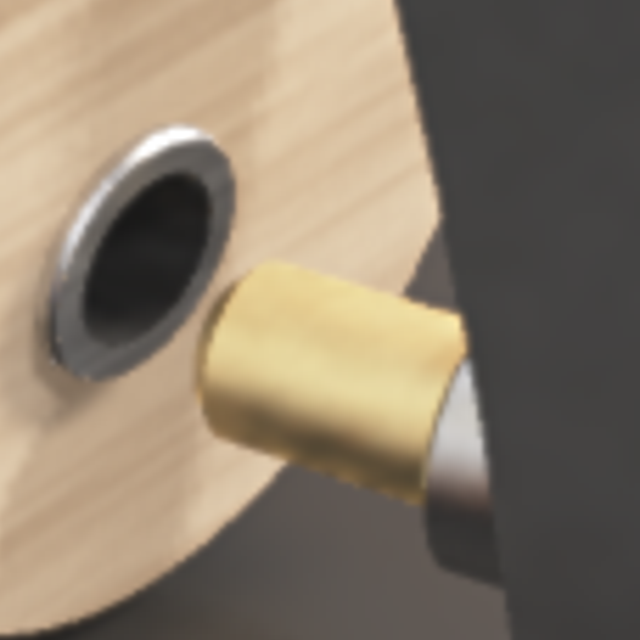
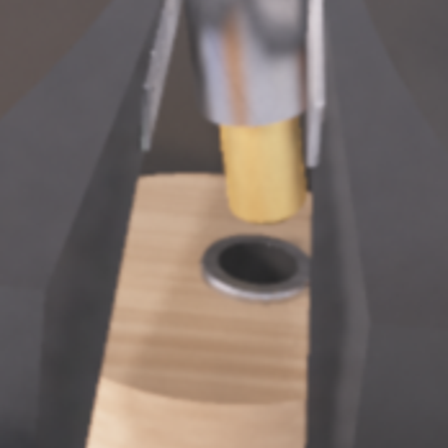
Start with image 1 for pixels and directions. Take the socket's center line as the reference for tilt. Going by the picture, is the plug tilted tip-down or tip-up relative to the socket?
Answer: tip-down
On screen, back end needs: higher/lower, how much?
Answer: Lower, 11°
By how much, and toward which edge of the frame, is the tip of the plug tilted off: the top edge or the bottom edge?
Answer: 11° toward the bottom edge
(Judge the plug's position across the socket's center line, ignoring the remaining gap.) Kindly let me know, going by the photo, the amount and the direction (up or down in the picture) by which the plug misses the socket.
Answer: Down, 1.5 mm
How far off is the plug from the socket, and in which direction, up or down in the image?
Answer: 1.5 mm down
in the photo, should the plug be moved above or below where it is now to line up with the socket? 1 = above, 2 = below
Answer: 1
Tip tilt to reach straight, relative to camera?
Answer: 5° away from the camera.
